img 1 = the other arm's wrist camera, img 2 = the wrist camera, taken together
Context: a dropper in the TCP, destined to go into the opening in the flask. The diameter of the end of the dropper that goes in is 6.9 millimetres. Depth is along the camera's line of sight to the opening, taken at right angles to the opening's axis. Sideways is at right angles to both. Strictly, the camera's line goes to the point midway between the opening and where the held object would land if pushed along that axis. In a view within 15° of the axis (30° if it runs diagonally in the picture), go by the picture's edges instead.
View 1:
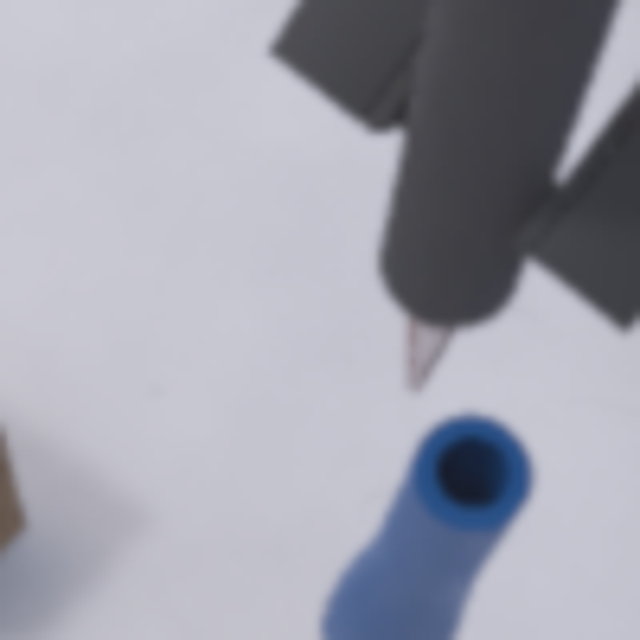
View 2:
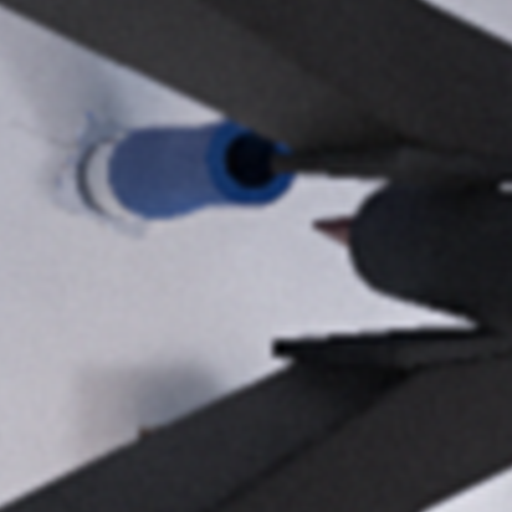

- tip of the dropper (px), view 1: (414, 386)
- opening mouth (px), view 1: (472, 472)
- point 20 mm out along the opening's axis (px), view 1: (507, 410)
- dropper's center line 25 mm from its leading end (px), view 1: (444, 281)
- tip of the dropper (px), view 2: (316, 224)
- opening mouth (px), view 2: (253, 160)
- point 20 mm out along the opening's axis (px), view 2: (296, 154)
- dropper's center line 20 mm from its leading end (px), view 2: (373, 235)
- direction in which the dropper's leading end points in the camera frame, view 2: [-0.41, -0.08, 0.91]
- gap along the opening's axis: 18.2 mm
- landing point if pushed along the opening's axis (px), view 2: (275, 223)
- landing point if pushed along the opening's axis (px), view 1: (389, 444)
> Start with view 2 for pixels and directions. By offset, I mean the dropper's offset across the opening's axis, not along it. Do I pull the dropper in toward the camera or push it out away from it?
Pull it in toward the camera, 2.7 mm.
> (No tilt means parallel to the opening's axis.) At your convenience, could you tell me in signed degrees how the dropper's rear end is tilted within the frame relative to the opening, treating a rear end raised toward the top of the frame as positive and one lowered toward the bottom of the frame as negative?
-2°
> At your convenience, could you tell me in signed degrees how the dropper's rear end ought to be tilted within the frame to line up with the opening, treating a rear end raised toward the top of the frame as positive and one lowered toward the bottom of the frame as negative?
+2°
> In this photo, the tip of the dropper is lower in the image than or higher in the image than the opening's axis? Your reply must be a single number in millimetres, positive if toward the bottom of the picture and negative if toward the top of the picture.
+8.6
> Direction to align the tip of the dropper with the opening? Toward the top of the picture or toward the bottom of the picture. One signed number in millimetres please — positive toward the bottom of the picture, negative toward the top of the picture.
-8.6
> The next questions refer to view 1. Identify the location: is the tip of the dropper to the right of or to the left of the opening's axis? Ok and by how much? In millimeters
8.9 mm left
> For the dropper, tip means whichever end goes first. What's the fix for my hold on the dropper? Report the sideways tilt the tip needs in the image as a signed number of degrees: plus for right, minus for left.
-2°
